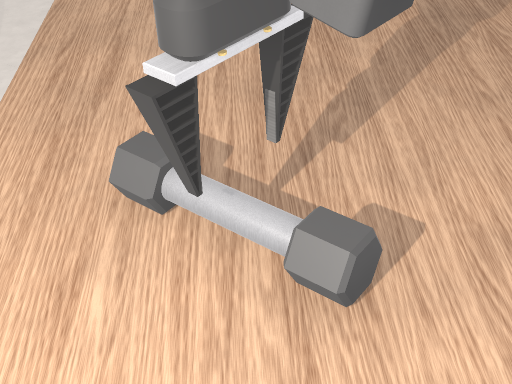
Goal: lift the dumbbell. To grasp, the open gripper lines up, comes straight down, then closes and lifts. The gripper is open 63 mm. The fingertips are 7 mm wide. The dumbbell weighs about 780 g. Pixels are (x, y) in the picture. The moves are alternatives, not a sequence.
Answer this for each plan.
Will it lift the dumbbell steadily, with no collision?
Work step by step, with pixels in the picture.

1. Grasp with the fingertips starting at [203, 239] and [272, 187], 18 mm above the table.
Way in: clear.
The fingers overlap it by 15 mm from their tips.
Width at the pads: 23 mm
Once gripped, the pads press on it head-on.
Weight: about 780 g
Center of mass: [235, 210], 1 mm horizontally from the middle of where it's gripped
The pads can hold that.
Answer: Yes

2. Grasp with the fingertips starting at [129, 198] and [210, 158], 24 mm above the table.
Way in: clear.
The fingers overlap it by 16 mm from their tips.
They meet a corner or a slope.
That's too steep for friction to hold.
Answer: No
